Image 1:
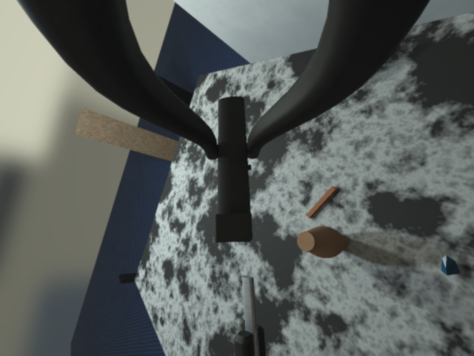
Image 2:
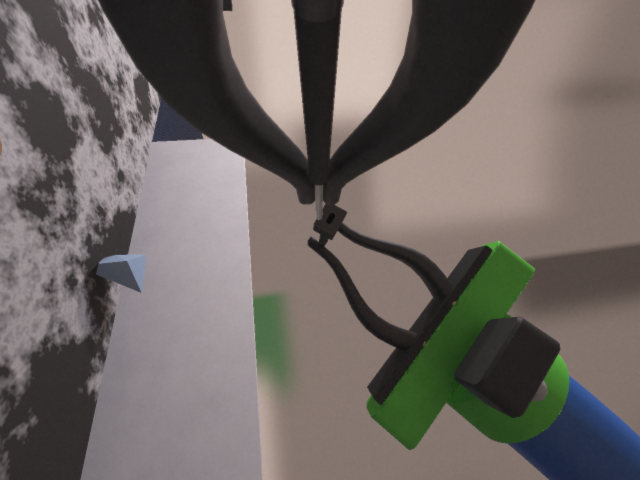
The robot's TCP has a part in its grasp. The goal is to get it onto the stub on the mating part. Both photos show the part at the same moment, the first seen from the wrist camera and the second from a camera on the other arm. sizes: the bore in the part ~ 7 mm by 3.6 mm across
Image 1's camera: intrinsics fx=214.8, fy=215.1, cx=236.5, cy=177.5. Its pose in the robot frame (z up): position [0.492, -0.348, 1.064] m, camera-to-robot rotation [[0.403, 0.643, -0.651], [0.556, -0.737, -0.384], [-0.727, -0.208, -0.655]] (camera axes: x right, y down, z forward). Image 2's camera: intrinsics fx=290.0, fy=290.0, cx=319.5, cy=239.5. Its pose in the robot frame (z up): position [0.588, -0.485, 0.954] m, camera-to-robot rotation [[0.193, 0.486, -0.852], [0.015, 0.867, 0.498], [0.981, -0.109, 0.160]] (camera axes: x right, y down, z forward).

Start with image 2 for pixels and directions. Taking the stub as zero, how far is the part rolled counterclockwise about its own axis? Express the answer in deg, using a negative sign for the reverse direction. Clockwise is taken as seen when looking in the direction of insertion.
+30
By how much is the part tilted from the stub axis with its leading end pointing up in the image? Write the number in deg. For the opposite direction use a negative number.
+1
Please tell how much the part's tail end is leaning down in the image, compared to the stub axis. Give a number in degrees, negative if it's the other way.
+1
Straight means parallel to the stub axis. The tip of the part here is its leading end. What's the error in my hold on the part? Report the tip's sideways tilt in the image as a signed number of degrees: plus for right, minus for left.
2°
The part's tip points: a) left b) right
b
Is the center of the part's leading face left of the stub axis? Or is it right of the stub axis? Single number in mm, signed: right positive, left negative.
+6.5
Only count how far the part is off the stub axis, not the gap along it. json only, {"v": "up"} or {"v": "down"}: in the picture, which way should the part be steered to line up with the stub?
{"v": "down"}
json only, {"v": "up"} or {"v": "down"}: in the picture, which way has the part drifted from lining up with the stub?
{"v": "up"}
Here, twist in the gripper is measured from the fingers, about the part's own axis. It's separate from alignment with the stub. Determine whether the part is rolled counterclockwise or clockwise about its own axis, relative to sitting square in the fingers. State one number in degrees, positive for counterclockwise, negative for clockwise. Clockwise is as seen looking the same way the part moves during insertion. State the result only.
-10
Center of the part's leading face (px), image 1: (234, 240)
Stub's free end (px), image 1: (247, 276)
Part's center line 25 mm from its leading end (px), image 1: (233, 191)
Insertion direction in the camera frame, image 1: [0.06, 0.98, -0.17]
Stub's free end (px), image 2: (319, 213)
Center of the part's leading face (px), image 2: (330, 218)
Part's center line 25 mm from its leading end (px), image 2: (327, 227)
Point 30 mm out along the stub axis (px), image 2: (319, 225)
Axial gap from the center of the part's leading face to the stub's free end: 18.4 mm
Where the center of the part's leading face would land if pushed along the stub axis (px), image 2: (331, 210)
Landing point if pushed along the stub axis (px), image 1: (237, 279)
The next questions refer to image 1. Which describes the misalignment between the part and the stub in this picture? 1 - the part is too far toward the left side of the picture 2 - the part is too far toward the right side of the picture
1
